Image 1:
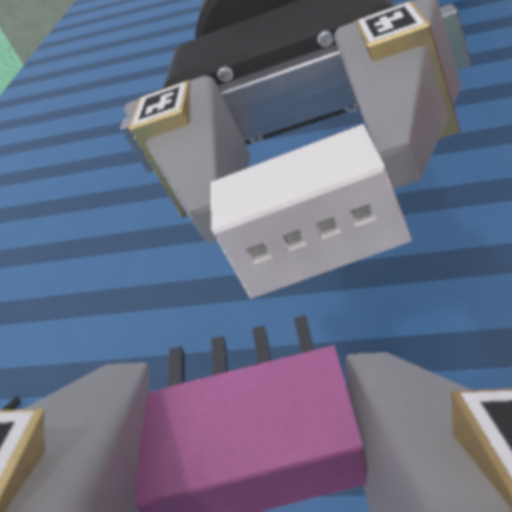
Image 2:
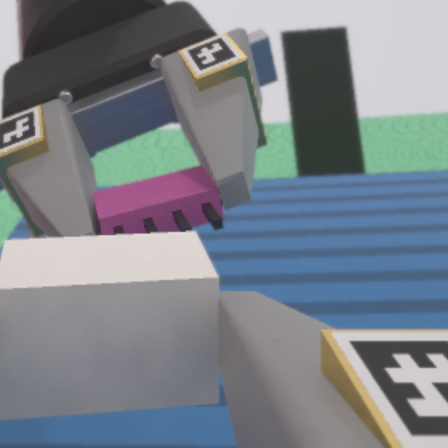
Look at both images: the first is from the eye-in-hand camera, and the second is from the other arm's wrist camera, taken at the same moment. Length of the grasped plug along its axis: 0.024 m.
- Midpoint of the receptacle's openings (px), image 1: (310, 234)

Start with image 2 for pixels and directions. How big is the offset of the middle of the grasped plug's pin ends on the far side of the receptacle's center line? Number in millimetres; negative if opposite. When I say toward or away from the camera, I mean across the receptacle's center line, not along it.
5
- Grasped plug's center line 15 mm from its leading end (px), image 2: (157, 208)

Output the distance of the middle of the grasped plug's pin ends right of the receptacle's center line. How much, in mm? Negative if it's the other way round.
17

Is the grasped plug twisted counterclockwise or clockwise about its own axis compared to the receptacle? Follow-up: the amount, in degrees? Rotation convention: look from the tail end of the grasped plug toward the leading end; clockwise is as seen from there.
11 degrees clockwise
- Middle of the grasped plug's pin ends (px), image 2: (172, 237)
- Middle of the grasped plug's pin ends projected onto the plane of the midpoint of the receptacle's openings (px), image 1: (235, 264)
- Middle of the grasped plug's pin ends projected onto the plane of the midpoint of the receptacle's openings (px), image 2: (189, 280)
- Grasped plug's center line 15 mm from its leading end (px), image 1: (248, 423)
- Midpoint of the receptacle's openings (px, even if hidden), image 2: (103, 281)
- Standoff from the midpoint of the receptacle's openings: 16 mm
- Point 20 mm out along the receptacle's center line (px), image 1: (331, 319)
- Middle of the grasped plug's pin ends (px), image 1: (239, 336)

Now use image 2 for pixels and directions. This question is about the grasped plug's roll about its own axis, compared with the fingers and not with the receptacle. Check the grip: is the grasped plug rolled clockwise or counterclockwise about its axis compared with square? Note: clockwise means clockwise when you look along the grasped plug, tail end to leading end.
Counterclockwise
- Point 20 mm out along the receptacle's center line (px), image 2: (97, 229)

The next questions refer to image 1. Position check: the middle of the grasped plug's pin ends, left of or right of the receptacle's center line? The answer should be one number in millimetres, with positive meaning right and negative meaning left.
-17

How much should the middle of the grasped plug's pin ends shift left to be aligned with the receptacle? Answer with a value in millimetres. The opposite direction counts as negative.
-17
